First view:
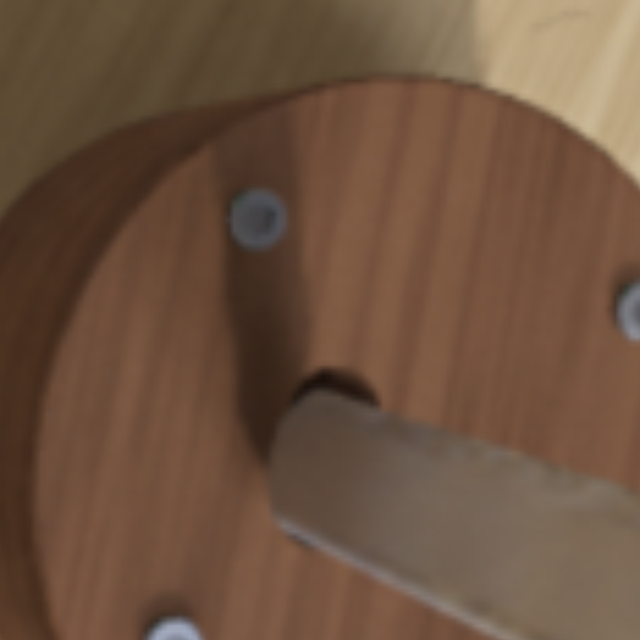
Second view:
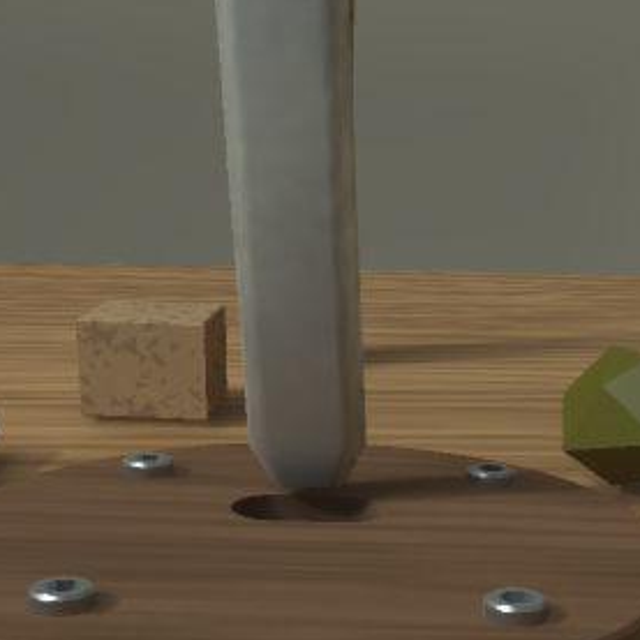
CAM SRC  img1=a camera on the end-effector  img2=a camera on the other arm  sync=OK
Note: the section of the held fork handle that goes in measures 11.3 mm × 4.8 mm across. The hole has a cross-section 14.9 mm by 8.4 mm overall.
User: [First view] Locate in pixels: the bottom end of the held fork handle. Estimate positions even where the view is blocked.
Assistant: (287, 452)
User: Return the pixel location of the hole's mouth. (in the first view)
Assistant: (327, 456)
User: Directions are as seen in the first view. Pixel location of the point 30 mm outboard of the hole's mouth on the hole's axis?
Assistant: (507, 505)
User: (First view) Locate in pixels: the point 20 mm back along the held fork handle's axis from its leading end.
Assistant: (402, 499)
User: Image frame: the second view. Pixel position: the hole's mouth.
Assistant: (310, 508)
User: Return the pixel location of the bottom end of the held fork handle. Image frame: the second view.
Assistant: (310, 482)
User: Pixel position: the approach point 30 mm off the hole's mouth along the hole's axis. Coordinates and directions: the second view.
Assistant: (310, 177)
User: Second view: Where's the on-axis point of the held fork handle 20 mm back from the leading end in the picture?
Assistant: (298, 274)
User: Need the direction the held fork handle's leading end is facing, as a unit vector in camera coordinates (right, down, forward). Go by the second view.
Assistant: [0.01, 0.92, 0.40]
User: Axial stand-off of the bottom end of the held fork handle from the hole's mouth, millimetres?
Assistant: 1.3 mm
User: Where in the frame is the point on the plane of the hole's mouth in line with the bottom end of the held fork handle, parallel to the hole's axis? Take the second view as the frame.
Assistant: (310, 495)
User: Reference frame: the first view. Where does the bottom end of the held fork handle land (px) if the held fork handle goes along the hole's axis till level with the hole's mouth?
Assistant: (281, 451)
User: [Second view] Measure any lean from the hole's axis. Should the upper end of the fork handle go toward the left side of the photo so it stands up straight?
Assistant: No
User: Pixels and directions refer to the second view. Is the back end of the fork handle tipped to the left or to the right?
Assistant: left
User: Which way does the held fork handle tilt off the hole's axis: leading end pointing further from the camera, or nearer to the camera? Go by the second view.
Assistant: Further
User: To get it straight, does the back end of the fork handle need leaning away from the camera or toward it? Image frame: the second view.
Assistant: Away from the camera
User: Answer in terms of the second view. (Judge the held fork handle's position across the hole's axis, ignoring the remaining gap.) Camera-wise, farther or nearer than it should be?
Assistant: Farther
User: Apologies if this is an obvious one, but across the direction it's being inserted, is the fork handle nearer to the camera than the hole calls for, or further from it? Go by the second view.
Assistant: further
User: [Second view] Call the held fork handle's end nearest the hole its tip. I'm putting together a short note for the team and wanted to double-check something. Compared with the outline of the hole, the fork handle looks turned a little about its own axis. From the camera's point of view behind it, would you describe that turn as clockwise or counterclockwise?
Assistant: Clockwise
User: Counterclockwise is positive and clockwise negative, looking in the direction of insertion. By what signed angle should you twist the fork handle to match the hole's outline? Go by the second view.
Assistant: +4°
